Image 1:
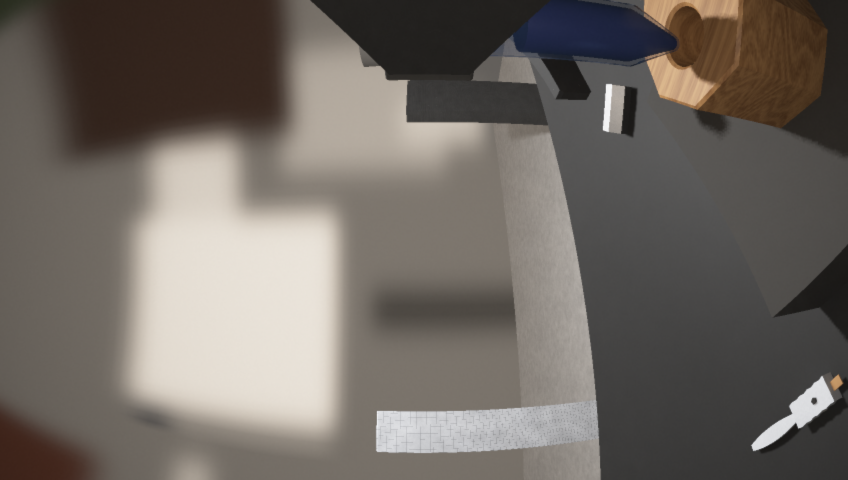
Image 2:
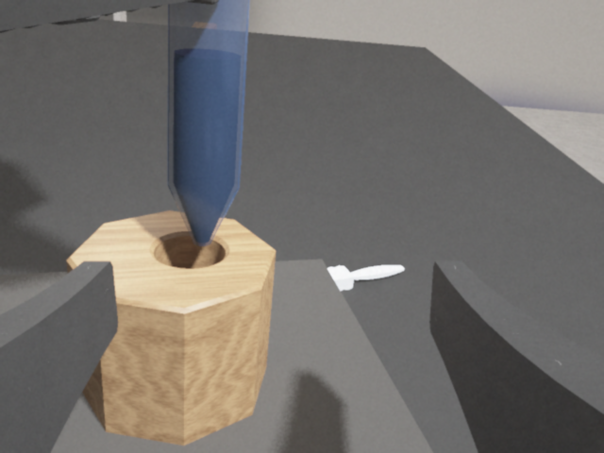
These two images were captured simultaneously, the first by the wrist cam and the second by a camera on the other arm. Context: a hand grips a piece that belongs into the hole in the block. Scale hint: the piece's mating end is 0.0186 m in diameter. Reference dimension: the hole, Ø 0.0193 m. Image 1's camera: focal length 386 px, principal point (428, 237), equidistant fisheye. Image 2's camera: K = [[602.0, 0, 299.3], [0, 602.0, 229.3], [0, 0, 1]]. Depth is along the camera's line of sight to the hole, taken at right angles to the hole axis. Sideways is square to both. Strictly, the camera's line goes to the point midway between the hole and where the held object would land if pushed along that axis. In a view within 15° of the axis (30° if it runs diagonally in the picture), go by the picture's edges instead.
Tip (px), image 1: (675, 43)
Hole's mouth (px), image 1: (682, 35)
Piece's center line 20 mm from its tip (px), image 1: (620, 33)
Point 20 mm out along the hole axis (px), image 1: (627, 22)
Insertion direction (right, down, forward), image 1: [1.00, 0.00, 0.00]
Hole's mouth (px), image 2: (190, 248)
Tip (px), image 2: (202, 242)
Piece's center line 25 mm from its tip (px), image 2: (204, 154)
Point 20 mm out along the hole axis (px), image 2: (190, 180)
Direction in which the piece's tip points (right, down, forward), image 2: [-0.09, 0.91, 0.40]
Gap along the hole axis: 1.7 mm
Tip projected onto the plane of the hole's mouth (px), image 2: (202, 248)
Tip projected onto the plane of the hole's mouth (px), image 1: (679, 44)

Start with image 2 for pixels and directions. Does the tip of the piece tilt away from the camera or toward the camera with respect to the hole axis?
Toward

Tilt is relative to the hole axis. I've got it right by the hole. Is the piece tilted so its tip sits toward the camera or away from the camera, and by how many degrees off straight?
Tip toward the camera, 2°

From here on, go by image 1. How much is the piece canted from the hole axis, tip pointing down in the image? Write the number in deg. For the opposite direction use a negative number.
-1
